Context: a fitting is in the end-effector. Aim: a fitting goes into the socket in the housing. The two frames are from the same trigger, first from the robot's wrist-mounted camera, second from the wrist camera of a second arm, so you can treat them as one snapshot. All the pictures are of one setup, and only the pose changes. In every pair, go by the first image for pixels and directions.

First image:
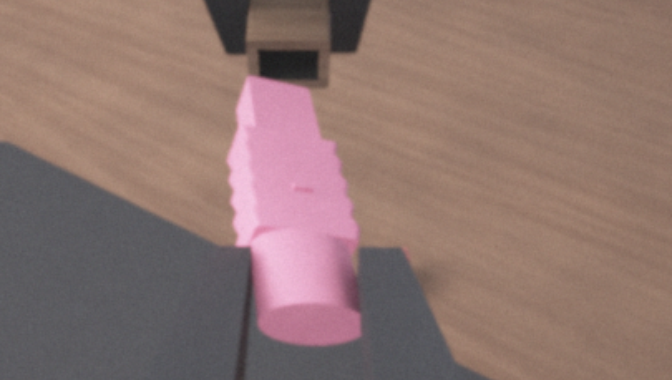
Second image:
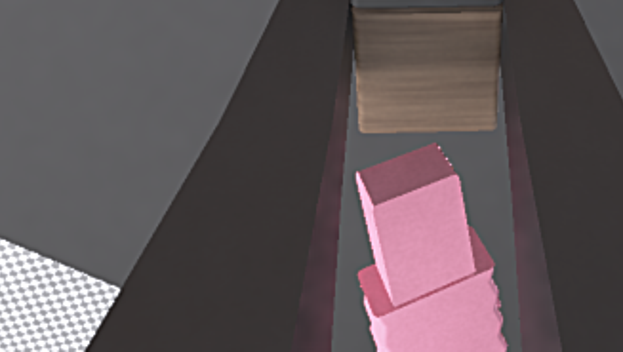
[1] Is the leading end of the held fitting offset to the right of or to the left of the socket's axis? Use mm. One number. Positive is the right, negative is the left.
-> -3.4
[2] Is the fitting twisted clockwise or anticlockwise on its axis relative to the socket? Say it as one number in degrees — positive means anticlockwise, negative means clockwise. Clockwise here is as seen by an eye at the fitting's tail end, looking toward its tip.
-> -20
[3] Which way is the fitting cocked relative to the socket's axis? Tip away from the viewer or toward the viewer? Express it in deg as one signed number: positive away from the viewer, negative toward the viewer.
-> 8
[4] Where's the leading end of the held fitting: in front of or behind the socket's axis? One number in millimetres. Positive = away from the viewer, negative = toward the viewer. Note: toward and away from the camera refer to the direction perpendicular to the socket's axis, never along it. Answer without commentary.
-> -2.0
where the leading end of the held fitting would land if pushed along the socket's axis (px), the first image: [274, 57]
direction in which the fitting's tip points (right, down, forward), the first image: [-0.13, -0.69, 0.71]

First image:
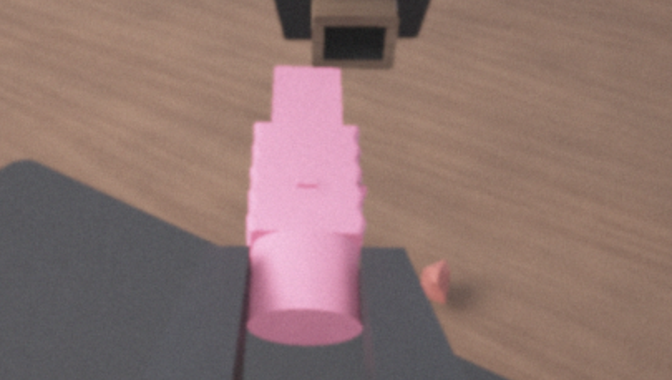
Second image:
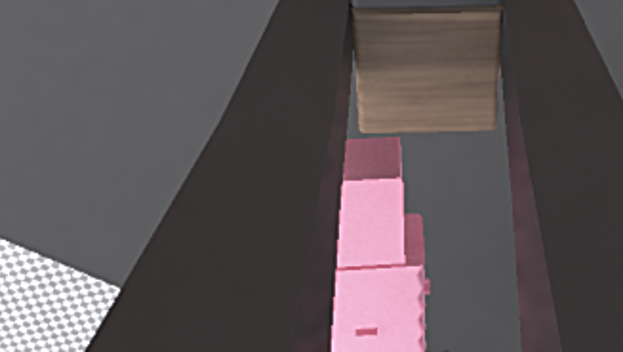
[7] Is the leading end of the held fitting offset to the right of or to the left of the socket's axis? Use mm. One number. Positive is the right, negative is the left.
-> -10.9
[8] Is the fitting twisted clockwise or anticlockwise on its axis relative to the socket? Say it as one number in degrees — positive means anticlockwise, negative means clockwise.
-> -2
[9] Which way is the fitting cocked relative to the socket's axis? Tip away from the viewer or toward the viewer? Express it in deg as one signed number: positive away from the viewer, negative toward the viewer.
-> 0
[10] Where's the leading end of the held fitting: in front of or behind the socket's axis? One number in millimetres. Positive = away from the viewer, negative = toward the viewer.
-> 0.3
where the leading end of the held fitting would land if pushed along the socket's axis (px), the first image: [306, 46]
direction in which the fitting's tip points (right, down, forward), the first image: [0.01, -0.75, 0.66]

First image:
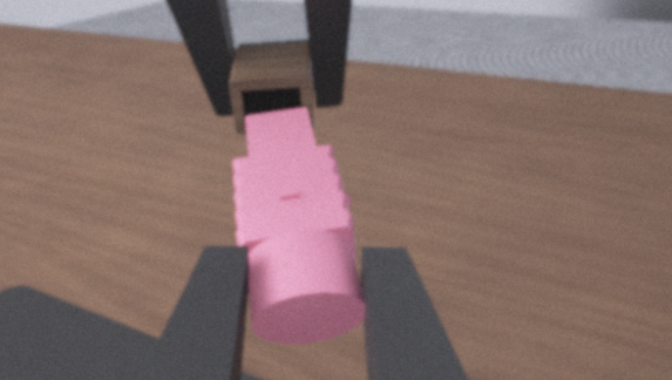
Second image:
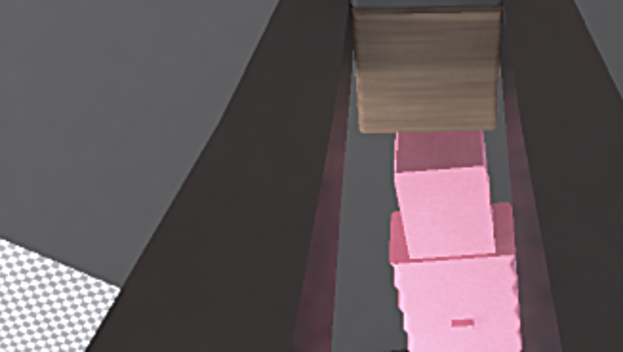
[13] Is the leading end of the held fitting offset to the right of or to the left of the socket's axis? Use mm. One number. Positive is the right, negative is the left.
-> 1.8
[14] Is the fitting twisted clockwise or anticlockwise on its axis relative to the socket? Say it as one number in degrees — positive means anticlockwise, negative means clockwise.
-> 2
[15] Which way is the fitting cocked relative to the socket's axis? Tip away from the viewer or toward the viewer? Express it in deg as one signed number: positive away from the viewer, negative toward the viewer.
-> 1
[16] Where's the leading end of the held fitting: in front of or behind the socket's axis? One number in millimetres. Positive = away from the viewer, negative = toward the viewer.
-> -0.2
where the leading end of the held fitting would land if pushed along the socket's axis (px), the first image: [279, 106]
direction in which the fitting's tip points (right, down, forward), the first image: [-0.10, -0.58, 0.81]
